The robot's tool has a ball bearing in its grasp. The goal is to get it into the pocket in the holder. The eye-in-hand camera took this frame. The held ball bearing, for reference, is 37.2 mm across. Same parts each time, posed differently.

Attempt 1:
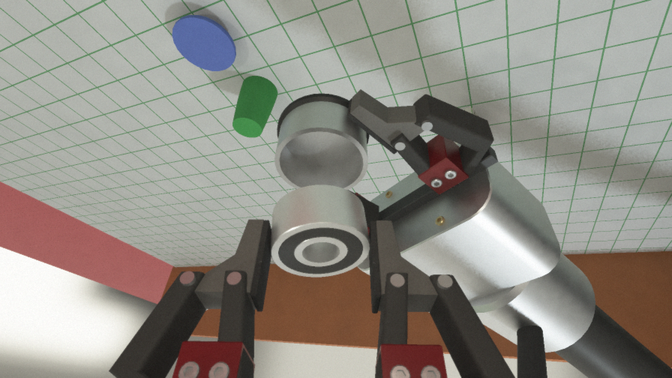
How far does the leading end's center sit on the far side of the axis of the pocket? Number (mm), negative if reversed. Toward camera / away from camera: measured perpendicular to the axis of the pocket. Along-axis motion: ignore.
2.3
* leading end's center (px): [318, 216]

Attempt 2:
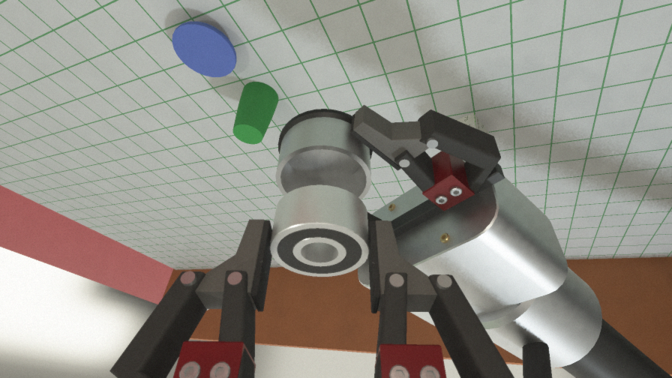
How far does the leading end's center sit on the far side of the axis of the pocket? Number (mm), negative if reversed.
0.1
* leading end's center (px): [321, 215]

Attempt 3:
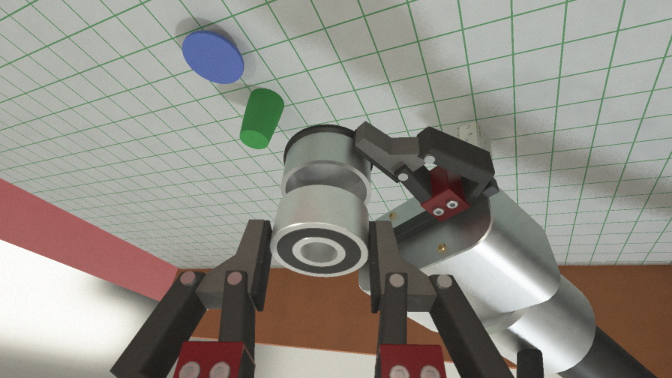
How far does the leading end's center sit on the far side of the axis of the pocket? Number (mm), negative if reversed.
-9.6
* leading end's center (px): [322, 215]

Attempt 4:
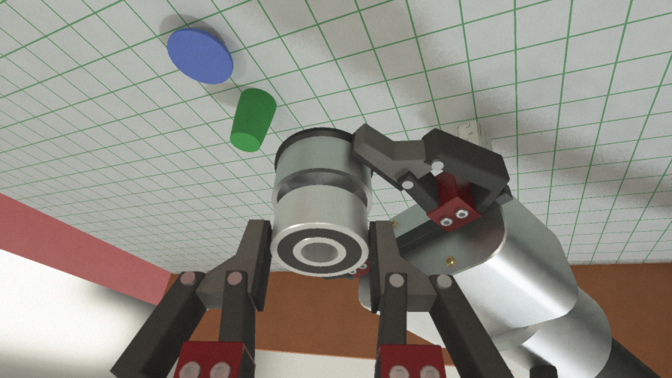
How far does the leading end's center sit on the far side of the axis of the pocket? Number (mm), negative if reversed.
0.0
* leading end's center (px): [321, 215]

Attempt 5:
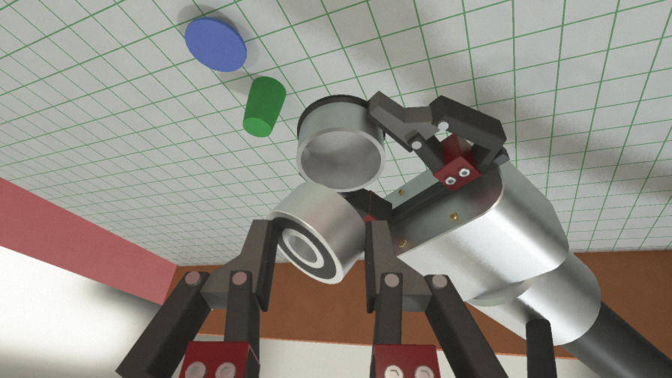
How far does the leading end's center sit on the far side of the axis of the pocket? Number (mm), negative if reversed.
-1.9
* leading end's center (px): [329, 219]

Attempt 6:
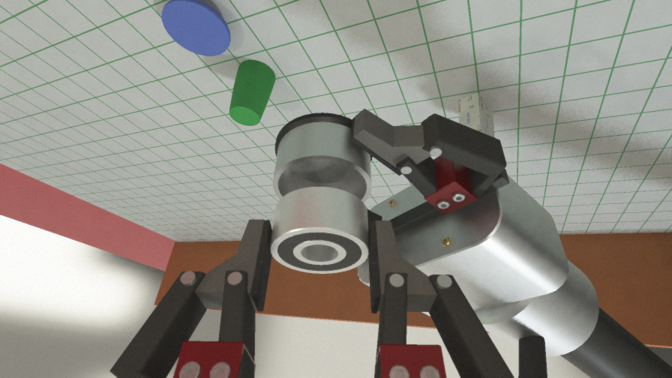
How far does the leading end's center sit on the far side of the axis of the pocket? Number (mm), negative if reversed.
-0.3
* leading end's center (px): [321, 214]
